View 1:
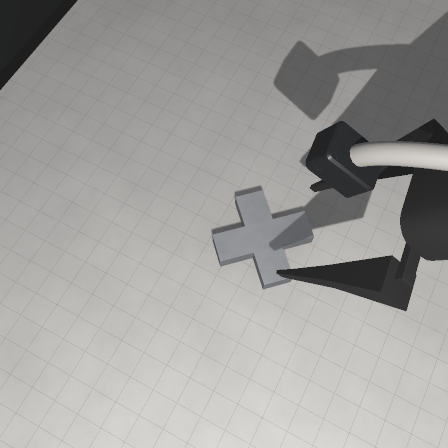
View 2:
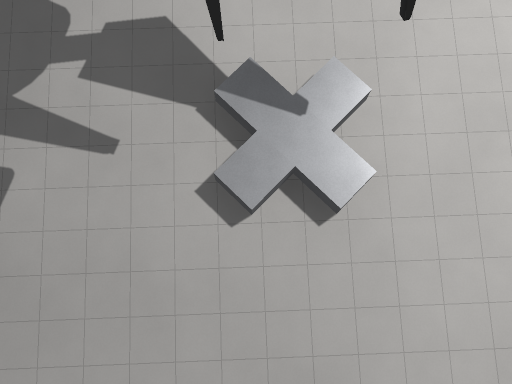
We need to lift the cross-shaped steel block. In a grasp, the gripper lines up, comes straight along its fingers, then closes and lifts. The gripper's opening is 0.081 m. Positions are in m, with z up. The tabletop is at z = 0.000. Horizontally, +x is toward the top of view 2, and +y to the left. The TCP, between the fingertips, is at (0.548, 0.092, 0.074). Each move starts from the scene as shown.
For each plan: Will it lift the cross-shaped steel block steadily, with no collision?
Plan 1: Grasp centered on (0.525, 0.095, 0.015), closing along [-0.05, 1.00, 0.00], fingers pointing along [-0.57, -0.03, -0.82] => No.
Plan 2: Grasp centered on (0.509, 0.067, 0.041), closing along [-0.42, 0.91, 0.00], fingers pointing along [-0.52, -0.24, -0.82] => No.
